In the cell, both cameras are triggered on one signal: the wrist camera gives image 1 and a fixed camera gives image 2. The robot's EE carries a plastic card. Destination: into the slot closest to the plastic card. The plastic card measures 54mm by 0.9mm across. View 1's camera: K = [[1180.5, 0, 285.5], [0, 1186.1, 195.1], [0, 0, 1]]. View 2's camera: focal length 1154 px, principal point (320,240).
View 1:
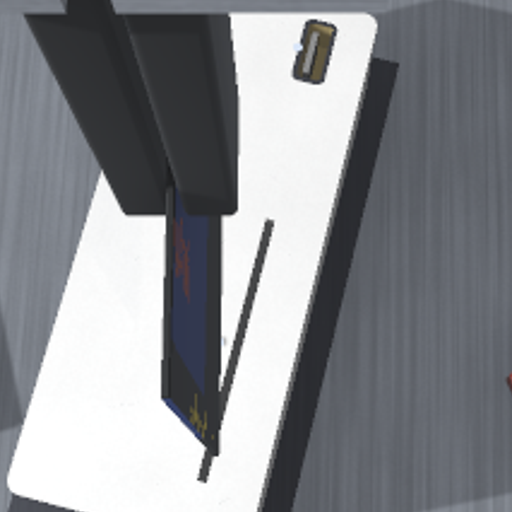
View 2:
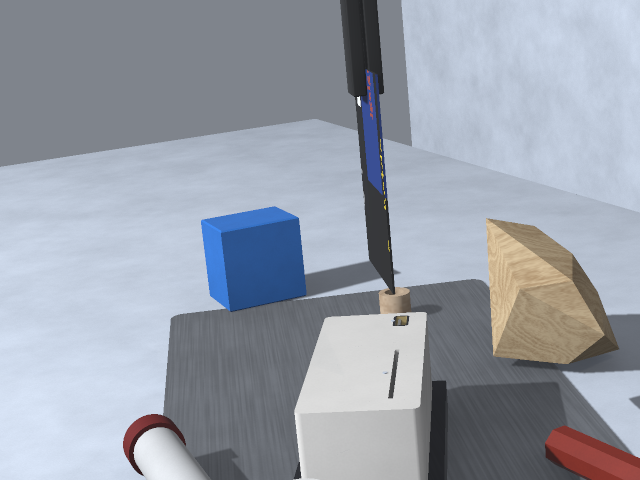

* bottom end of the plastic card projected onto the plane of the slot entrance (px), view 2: (389,371)
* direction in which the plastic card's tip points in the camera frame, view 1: [0.00, 0.28, 0.96]
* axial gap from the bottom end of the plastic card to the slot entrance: 41.8 mm
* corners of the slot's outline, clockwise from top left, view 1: (265,220), (274,222), (207,481), (197,478)
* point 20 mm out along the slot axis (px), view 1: (232,330)
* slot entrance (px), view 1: (237,346)

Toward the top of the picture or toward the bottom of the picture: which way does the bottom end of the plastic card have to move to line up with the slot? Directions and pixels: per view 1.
down

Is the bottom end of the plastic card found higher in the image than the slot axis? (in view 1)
yes
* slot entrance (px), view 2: (394,372)
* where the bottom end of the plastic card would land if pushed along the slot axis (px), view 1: (230,334)

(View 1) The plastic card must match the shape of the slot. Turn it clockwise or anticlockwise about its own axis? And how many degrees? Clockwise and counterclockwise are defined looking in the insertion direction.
clockwise, 14 degrees

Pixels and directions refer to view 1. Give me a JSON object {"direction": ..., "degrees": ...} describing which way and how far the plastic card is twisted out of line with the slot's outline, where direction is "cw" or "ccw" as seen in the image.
{"direction": "ccw", "degrees": 14}

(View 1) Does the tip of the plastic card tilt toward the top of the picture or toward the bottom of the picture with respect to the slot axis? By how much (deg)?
0 degrees
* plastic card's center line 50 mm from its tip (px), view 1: (198,218)
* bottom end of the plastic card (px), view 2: (381,276)
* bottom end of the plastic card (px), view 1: (219,294)
